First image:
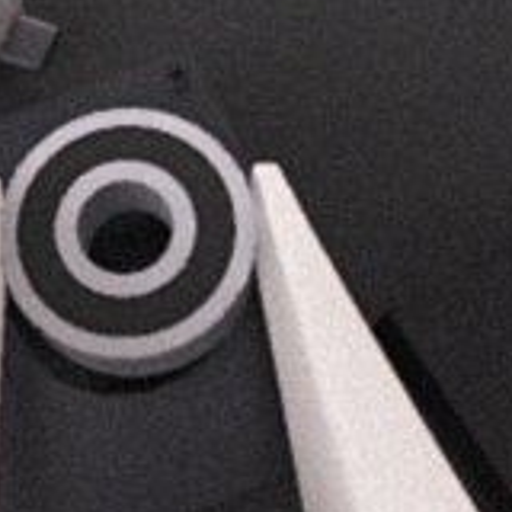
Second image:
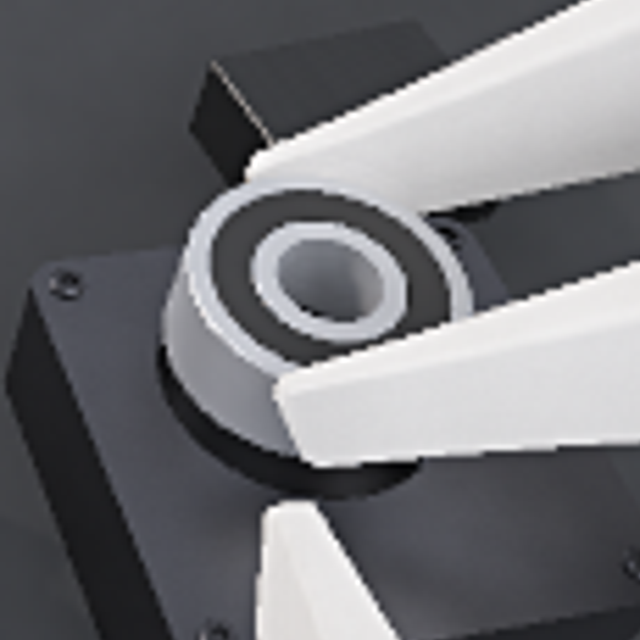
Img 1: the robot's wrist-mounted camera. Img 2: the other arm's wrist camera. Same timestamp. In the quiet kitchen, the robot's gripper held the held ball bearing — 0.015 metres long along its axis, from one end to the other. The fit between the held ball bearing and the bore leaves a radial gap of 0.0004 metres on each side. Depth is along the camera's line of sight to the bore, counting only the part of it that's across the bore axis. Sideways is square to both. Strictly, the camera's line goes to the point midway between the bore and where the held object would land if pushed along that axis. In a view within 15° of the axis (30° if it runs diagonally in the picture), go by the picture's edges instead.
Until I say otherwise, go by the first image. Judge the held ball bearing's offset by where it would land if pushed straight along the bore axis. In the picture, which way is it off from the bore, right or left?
right
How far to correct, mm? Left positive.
2.8 mm
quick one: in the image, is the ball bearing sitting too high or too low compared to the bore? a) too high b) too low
a
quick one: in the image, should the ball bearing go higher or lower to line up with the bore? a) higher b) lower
b
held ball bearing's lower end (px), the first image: (133, 253)
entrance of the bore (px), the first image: (119, 266)
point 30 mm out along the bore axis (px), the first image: (105, 216)
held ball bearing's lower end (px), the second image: (300, 345)
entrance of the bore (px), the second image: (300, 380)
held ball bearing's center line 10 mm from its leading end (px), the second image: (319, 303)
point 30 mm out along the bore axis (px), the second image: (364, 244)
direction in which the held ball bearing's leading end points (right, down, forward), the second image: [-0.09, 0.60, 0.79]
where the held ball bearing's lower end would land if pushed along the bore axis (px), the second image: (291, 364)
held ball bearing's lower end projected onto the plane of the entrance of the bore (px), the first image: (134, 259)
